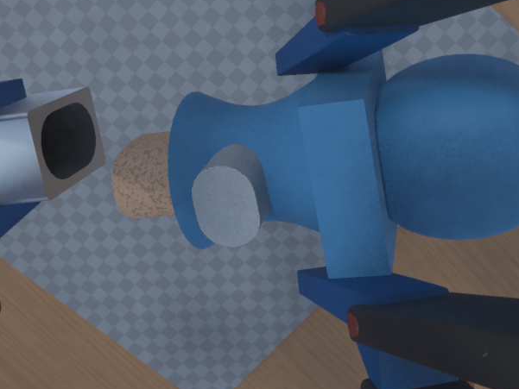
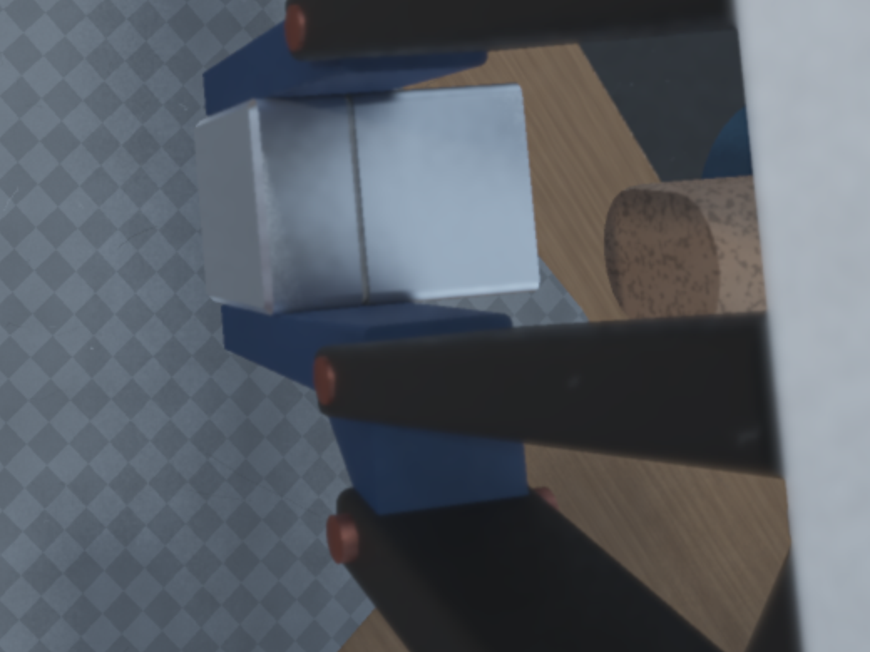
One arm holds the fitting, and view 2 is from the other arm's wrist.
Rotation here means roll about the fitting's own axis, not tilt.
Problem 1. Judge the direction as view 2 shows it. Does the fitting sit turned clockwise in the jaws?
Yes

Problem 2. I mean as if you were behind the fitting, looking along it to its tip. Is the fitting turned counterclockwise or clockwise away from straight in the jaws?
Counterclockwise

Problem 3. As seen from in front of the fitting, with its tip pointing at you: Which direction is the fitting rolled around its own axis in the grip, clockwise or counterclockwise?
Clockwise
